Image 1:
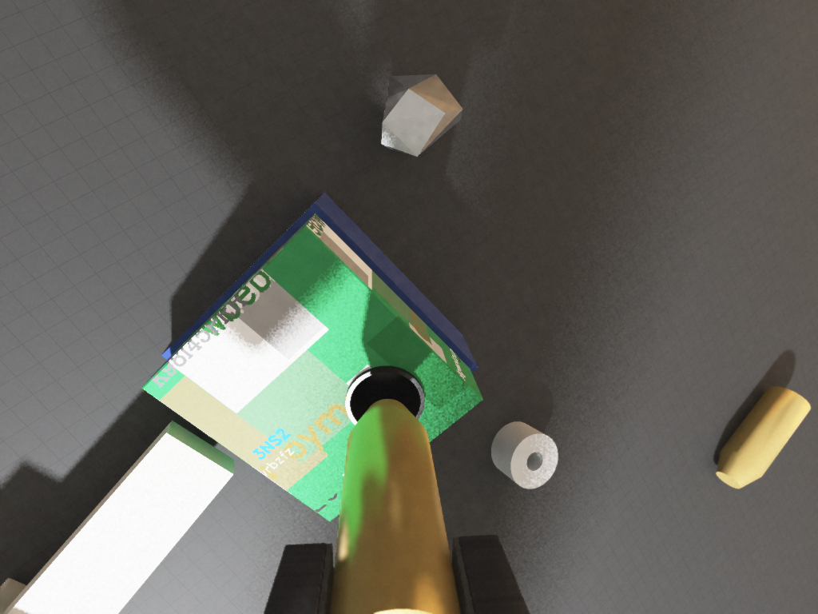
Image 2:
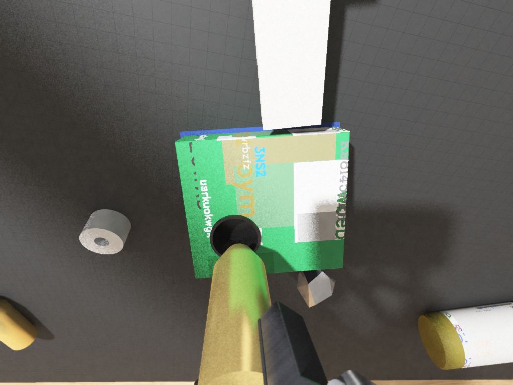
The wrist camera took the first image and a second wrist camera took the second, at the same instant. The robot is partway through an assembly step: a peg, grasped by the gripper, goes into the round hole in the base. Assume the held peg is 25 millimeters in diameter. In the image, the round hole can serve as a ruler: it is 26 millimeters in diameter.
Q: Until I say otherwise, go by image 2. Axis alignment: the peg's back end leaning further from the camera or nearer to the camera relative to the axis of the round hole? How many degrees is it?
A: 0 degrees
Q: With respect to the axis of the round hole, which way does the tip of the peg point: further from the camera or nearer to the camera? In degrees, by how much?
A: 0 degrees
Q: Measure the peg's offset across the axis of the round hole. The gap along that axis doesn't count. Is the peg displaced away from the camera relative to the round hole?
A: Yes
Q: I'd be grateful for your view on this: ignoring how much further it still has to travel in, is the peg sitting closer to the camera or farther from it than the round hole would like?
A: farther
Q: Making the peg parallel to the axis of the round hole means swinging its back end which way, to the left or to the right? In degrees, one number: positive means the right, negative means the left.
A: -2
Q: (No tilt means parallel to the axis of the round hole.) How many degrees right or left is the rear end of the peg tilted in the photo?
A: 2° right.
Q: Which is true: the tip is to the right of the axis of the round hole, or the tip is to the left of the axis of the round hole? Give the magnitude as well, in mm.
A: 3 mm right
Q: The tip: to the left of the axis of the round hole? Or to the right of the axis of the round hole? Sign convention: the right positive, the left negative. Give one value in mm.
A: 3
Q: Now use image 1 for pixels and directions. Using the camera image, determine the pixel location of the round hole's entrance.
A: (385, 403)
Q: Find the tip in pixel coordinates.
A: (387, 417)
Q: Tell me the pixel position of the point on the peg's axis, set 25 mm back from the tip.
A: (389, 468)
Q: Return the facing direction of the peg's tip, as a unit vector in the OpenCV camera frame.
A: [-0.07, -0.33, 0.94]
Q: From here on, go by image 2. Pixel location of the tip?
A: (239, 255)
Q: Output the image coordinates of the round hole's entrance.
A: (235, 239)
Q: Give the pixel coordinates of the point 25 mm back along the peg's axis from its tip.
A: (239, 286)
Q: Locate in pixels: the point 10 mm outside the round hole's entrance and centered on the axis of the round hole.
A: (234, 248)
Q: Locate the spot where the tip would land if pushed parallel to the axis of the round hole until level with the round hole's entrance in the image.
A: (239, 242)
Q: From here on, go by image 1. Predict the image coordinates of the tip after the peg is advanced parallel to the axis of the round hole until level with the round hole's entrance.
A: (385, 395)
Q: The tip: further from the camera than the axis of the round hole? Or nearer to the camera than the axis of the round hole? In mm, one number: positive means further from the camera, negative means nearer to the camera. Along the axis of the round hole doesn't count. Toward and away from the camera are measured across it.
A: -3
